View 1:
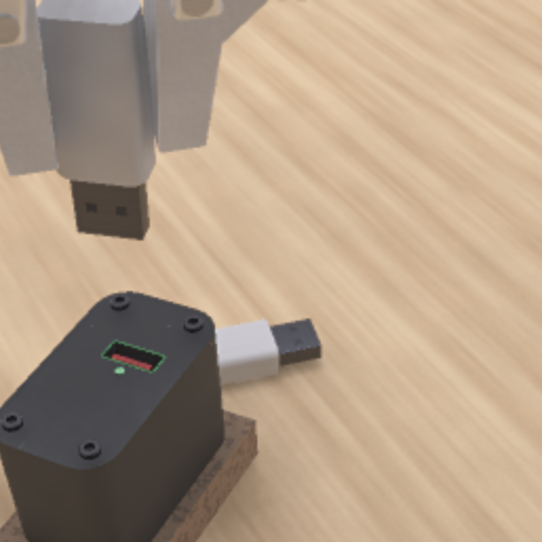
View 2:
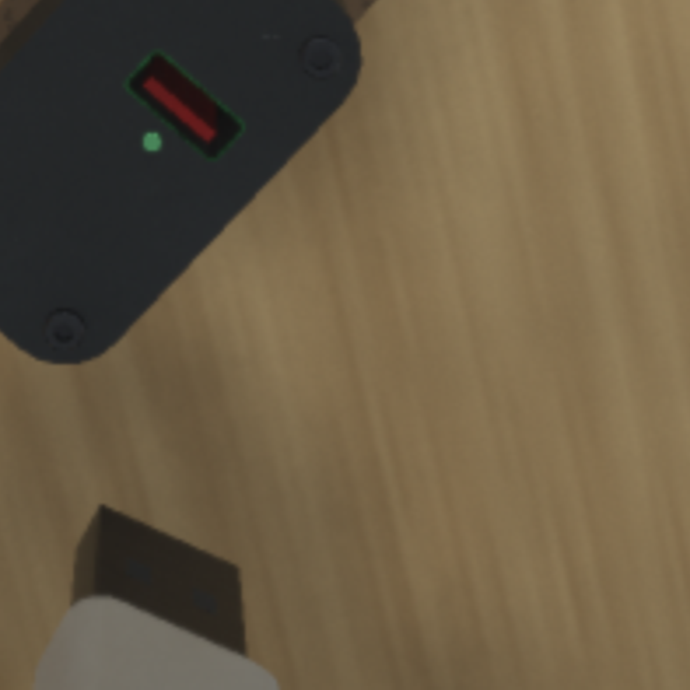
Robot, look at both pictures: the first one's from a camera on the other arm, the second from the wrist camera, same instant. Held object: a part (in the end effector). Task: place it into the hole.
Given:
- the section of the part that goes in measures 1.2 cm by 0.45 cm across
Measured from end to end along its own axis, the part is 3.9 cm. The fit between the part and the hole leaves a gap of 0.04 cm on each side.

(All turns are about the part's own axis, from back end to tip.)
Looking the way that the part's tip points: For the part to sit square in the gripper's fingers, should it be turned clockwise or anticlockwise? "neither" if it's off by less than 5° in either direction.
Anticlockwise
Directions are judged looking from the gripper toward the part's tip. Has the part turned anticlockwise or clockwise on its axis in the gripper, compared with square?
Clockwise
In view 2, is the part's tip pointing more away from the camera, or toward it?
Away
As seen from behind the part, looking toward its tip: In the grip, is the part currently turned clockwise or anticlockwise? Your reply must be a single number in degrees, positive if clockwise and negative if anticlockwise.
+27
